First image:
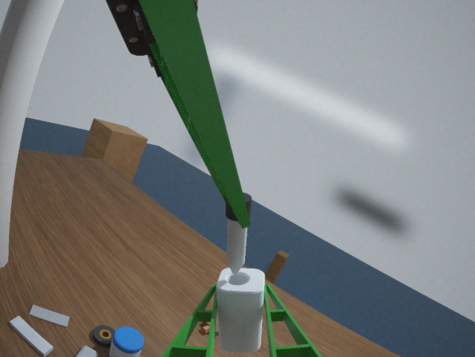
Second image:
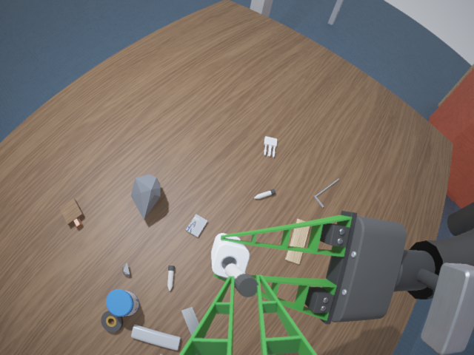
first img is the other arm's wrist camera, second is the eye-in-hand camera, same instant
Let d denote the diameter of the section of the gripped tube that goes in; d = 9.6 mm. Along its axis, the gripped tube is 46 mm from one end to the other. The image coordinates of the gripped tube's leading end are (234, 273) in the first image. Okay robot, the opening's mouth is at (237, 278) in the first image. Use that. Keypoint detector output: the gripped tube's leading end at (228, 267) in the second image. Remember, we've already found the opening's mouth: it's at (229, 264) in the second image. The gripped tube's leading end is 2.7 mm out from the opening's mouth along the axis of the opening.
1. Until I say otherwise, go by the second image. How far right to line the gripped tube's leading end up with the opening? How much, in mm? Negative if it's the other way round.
1.3
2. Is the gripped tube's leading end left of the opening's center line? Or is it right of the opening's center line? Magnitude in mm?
1.3 mm left
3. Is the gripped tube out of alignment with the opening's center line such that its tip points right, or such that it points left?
Left
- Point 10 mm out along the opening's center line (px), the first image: (237, 262)
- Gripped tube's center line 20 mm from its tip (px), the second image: (236, 274)
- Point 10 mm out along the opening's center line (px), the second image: (230, 268)
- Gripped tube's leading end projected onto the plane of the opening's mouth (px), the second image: (228, 266)
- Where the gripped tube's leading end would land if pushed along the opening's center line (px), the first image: (234, 277)
